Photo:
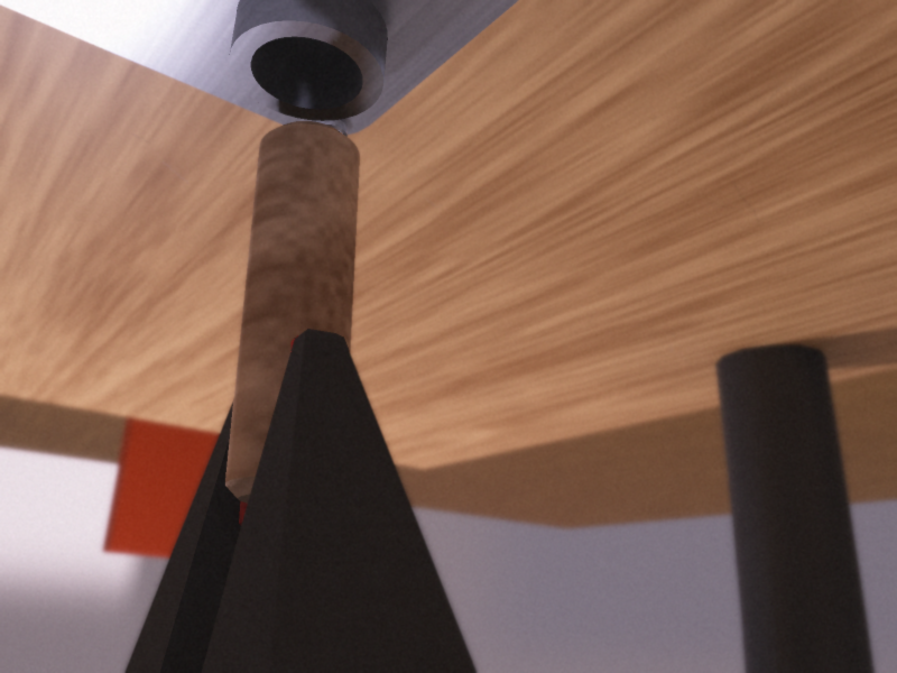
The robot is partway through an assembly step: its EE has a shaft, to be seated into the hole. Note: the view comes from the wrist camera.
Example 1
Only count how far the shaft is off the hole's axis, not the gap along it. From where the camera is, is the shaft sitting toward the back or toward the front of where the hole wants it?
back

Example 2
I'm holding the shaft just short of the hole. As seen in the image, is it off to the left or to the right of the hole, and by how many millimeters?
To the right, 1.9 mm

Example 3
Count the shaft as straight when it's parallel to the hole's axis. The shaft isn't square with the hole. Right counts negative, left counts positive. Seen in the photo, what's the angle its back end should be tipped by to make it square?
2°

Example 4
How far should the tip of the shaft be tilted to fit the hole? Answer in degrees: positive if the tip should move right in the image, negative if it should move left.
+2°

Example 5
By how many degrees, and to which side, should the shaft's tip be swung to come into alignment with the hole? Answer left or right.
2 degrees, right
